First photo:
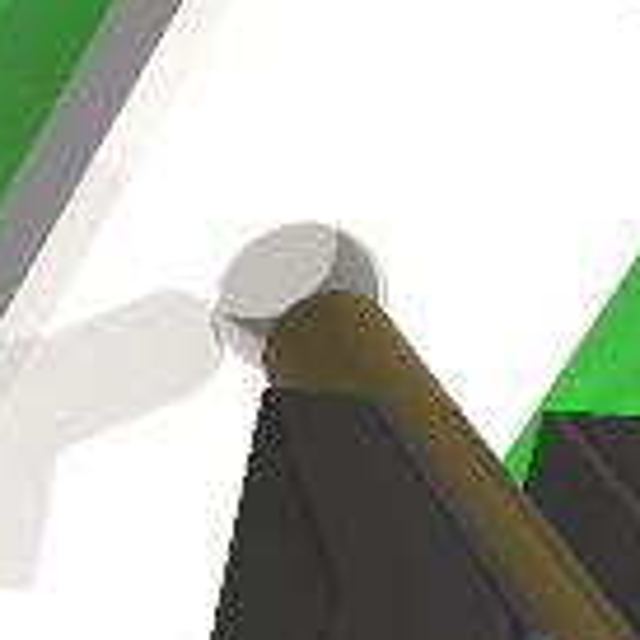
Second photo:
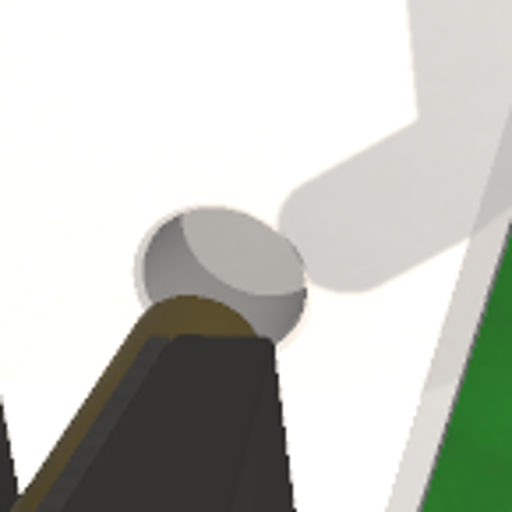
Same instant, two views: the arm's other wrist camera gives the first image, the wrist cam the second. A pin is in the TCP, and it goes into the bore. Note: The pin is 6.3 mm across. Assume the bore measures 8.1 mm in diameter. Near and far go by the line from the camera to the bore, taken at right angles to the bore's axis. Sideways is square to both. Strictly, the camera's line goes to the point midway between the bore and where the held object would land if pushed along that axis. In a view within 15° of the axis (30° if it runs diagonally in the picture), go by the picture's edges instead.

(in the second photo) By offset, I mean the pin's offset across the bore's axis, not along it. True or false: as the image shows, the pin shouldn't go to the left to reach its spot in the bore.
False
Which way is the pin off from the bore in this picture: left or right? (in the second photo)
right
